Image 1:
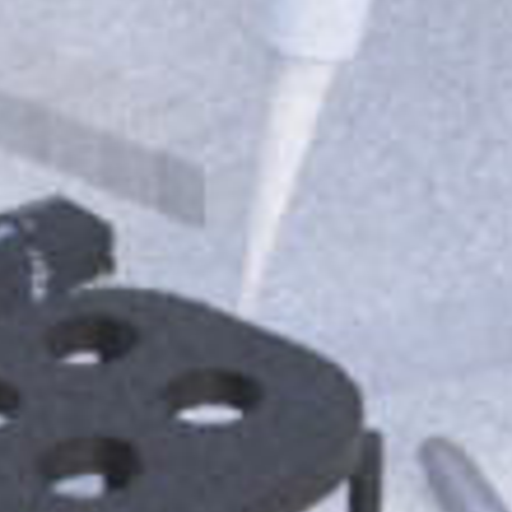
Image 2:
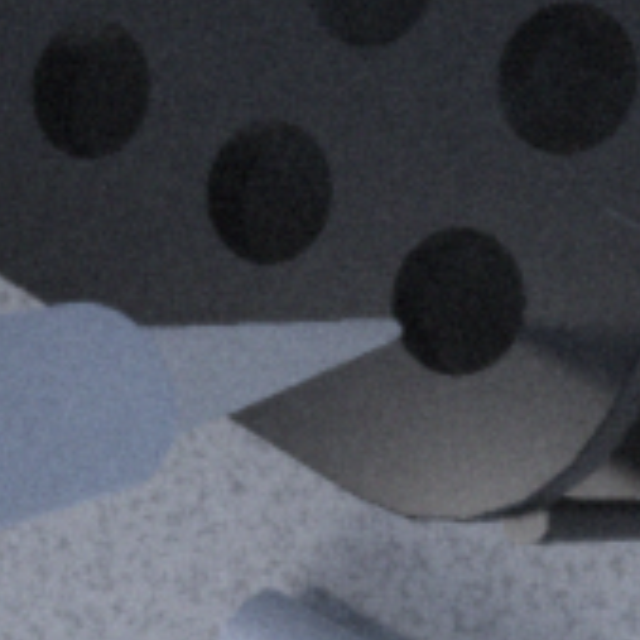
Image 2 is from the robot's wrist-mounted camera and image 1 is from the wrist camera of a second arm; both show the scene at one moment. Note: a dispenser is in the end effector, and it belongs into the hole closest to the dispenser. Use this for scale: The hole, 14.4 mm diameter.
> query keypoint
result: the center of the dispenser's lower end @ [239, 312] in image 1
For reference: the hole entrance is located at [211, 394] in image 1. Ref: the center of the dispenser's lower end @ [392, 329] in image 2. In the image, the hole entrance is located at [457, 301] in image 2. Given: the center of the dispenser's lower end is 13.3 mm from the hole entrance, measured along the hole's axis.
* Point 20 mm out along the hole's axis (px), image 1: [209, 266]
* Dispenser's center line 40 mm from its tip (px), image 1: [304, 45]
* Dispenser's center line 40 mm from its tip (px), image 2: [105, 396]
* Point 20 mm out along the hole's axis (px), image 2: [350, 273]
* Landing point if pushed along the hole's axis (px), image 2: [459, 343]
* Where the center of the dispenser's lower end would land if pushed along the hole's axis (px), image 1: [240, 397]
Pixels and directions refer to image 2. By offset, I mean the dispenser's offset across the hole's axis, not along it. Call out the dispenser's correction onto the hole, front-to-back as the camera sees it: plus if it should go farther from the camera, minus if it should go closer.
+1.1 mm
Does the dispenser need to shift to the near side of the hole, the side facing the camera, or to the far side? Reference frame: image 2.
far
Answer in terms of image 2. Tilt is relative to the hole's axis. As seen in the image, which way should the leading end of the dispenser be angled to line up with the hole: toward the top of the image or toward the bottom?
bottom
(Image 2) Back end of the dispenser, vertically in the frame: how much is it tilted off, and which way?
12°, down
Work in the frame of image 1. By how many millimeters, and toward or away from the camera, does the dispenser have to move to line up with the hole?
0.7 mm away from the camera.
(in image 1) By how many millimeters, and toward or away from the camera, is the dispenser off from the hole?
0.7 mm toward the camera.
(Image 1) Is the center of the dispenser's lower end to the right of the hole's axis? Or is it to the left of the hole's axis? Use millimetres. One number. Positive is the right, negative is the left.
4.0
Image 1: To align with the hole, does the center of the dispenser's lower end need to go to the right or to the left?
Left
